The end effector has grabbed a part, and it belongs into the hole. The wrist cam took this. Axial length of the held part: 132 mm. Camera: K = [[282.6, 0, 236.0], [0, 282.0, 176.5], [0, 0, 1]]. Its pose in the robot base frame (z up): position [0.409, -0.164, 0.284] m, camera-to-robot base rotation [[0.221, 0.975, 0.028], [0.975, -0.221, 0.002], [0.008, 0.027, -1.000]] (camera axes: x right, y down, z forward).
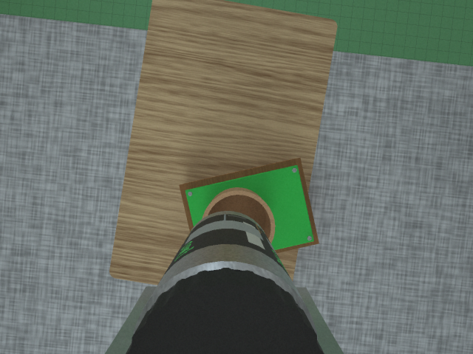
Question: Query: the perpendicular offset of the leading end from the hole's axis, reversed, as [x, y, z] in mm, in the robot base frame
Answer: [1.1, 9.7, 0.0]
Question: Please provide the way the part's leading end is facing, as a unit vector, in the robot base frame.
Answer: [-0.01, -0.02, -1.00]
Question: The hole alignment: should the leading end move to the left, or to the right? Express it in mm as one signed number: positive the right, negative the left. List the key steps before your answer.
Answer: Leading end at [227, 252], hole at [238, 227]
Gap along the axis ≈ 89.3 mm
Pushed straight in, it lands at [229, 228]
Its miss has a component of 8.9 px to the left
Scale that way ≈ 0.93 px/mm
Offset = 8.9 / 0.93 = 9.6 mm
Answer: +9.6
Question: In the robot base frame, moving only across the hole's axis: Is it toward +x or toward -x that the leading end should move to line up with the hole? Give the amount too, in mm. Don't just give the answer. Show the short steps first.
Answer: Move to the right ≈ 9.7 mm, along [0.22, 0.98, 0.00]
Move toward the bottom of the picture ≈ -1.1 mm, along [0.98, -0.22, 0.00]
x: 9.7 × 0.22 + -1.1 × 0.98 = 1.1 mm
Answer: +x, 1.1 mm
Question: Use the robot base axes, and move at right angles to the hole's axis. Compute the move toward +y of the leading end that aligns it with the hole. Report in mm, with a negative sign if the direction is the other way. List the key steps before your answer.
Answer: Move to the right ≈ 9.7 mm, along [0.22, 0.98, 0.00]
Move toward the bottom of the picture ≈ -1.1 mm, along [0.98, -0.22, 0.00]
y: 9.7 × 0.98 + -1.1 × -0.22 = 9.7 mm
Answer: +9.7
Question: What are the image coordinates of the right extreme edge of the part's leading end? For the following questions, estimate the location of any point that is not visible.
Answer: [266, 252]
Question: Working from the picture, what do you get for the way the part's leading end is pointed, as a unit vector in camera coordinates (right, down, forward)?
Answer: [-0.03, -0.03, 1.00]
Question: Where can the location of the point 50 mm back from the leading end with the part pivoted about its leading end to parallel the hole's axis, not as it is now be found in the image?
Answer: [225, 277]
